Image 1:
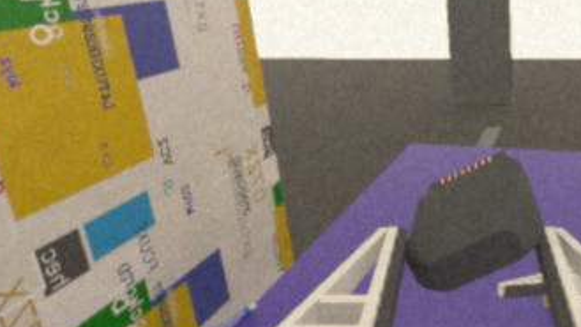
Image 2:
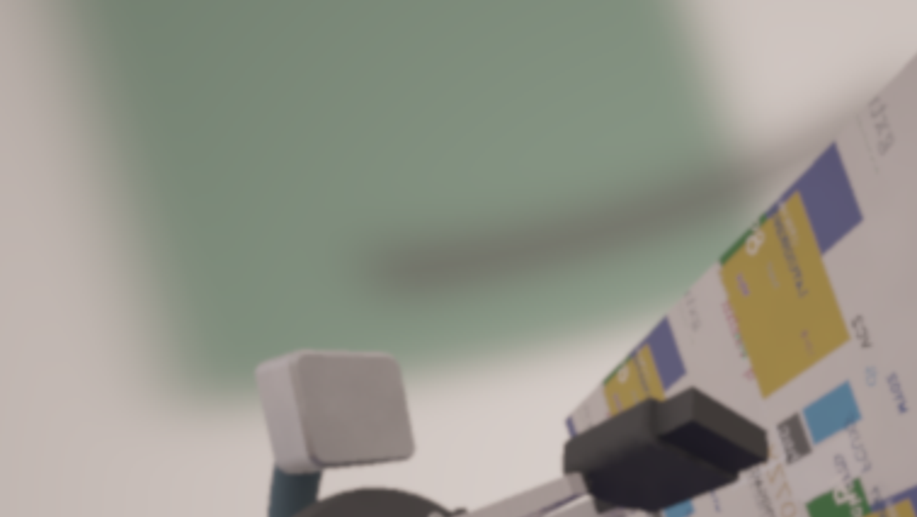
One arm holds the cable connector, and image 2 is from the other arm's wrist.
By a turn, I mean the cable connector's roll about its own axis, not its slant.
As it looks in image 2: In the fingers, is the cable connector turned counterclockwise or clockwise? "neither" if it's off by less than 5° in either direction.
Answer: clockwise

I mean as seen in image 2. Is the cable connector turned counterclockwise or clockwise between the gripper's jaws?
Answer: clockwise

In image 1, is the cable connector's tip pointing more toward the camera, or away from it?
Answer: away

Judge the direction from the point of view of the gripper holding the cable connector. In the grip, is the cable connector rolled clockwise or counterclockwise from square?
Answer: counterclockwise
